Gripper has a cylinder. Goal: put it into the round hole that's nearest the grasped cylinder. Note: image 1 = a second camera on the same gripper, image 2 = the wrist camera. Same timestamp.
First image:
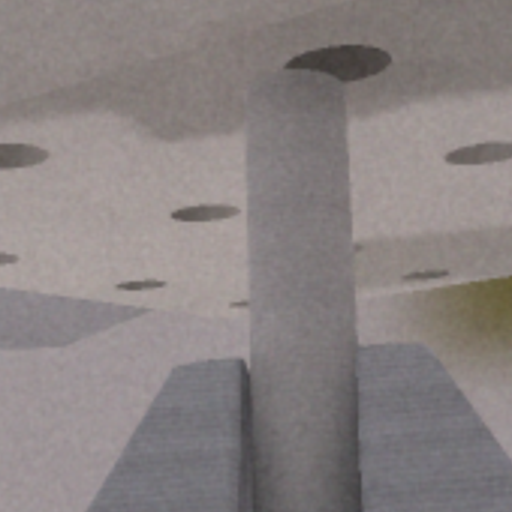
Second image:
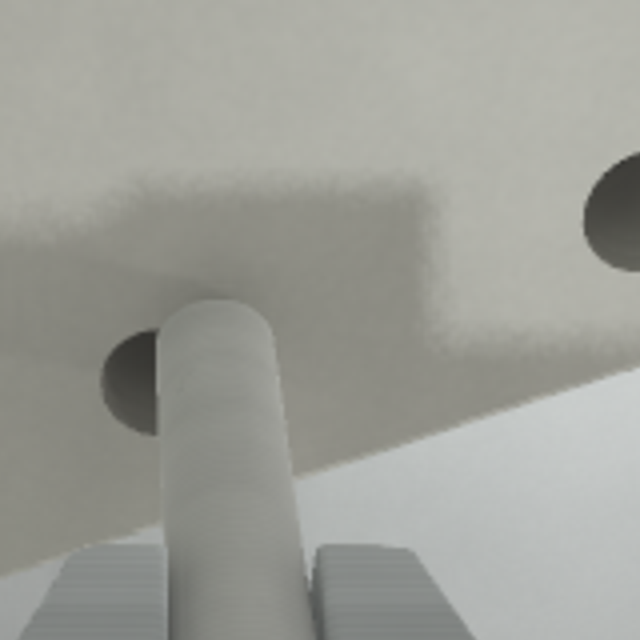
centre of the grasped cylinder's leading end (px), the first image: (294, 94)
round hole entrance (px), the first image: (336, 65)
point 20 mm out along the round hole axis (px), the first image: (361, 341)
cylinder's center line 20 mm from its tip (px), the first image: (304, 352)
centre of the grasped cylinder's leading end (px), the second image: (214, 349)
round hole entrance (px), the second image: (160, 383)
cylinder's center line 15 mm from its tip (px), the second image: (229, 507)
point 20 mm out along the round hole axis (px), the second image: (160, 558)
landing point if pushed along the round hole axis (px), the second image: (214, 343)
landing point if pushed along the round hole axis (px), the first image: (293, 84)
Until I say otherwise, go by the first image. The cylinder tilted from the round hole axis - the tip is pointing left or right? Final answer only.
right
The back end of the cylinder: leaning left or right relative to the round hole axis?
left
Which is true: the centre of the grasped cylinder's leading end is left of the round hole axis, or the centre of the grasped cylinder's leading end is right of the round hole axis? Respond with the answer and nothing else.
left
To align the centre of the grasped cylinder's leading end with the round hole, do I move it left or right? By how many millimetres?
3.2 mm right
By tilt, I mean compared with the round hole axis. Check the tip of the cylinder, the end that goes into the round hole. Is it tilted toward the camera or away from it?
Away from it
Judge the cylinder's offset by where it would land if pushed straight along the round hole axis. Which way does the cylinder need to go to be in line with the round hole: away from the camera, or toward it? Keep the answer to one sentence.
It needs to go toward the camera.
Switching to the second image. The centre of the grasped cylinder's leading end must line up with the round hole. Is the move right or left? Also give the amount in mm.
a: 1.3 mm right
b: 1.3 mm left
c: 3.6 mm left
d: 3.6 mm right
c
